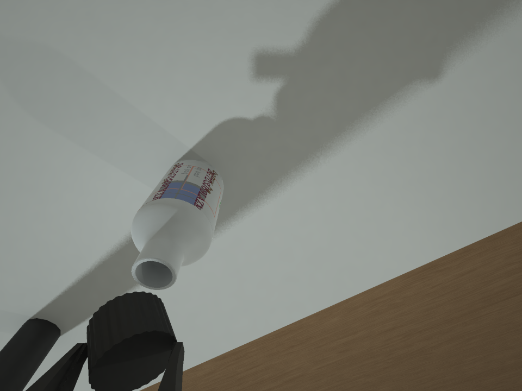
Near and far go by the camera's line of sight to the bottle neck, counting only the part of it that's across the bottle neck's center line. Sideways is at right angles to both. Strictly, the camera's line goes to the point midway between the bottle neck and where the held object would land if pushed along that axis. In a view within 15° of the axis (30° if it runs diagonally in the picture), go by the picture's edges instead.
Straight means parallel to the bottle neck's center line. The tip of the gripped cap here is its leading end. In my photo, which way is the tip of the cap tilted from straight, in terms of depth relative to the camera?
Away from the camera
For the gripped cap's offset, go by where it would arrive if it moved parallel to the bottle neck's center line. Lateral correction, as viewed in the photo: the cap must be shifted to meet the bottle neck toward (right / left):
Right
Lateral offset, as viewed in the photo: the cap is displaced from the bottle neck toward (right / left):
Left
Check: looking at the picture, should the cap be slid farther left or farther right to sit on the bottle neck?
Farther right
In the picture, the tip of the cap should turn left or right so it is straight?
right
